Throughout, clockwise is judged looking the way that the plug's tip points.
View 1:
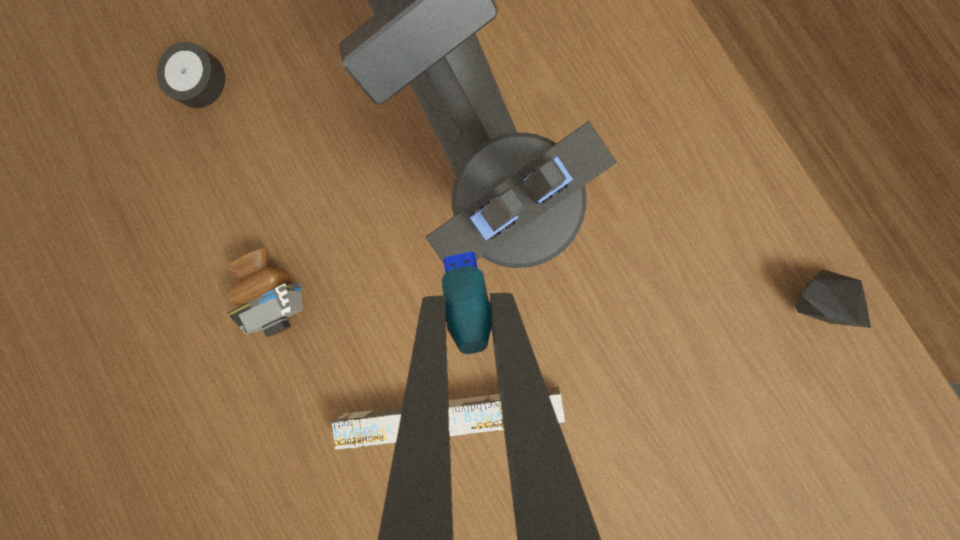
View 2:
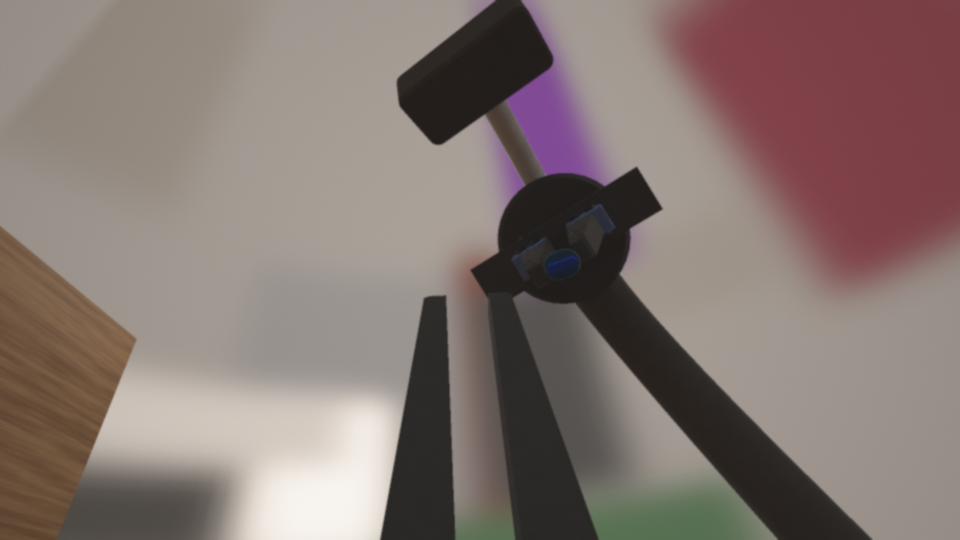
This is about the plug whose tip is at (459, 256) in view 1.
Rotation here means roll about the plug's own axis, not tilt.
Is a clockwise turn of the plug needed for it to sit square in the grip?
Yes
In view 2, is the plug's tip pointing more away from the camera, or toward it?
Toward
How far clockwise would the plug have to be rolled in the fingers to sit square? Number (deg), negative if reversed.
+10.5
